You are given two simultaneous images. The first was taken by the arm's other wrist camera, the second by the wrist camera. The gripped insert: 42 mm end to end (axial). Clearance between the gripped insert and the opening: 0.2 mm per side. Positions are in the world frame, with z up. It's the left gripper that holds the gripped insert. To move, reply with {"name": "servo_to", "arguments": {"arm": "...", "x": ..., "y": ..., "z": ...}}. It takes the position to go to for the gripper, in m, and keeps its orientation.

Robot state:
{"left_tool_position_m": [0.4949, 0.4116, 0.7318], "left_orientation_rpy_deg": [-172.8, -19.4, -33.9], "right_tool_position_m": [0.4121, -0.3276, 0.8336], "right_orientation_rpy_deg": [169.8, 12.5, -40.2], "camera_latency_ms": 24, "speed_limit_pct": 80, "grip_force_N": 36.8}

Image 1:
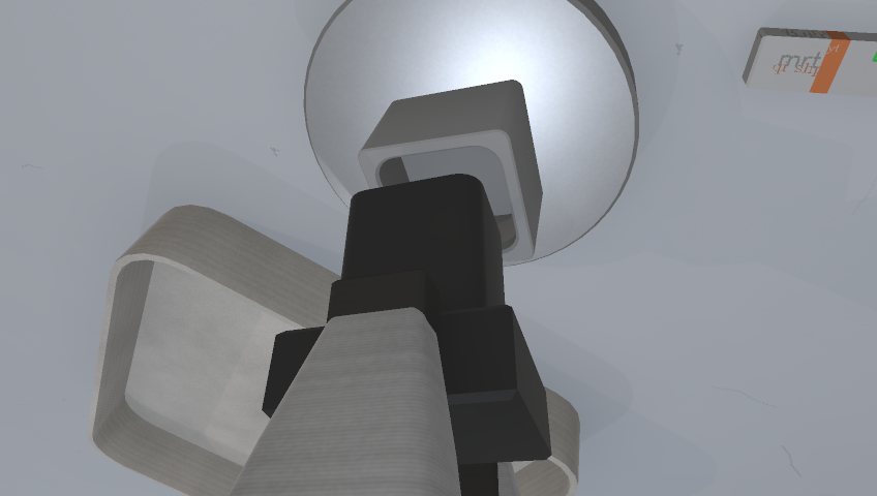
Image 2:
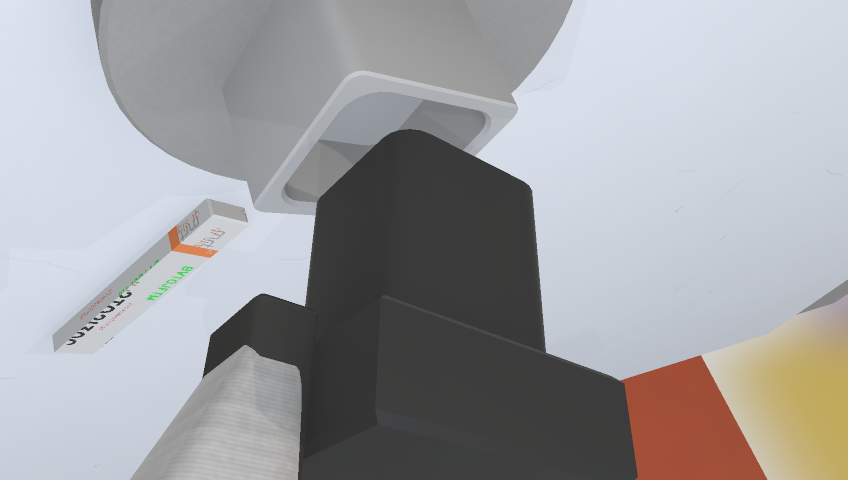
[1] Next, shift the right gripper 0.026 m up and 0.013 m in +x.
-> {"name": "servo_to", "arguments": {"arm": "right", "x": 0.4251, "y": -0.3276, "z": 0.8596}}
